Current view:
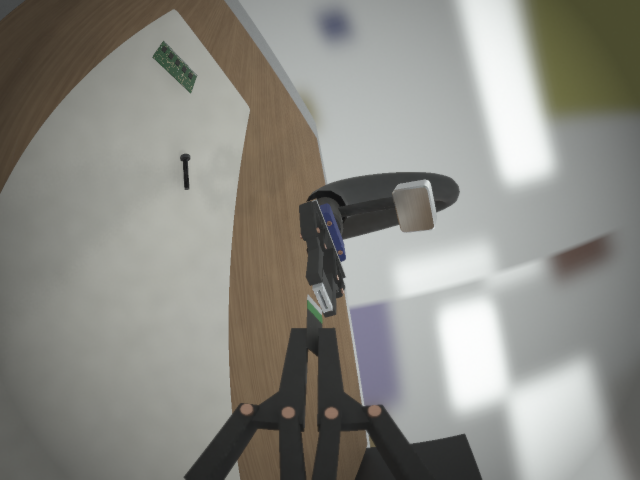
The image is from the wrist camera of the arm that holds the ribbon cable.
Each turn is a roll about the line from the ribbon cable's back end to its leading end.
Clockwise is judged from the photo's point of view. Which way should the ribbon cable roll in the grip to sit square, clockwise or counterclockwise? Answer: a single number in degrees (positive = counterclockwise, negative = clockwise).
-29
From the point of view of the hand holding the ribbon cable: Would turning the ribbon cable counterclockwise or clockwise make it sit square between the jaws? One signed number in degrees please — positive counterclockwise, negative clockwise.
-29
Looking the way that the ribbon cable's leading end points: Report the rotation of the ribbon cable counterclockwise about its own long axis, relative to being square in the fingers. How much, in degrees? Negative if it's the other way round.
29
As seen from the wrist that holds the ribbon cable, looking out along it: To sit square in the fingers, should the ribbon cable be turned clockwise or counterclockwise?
clockwise
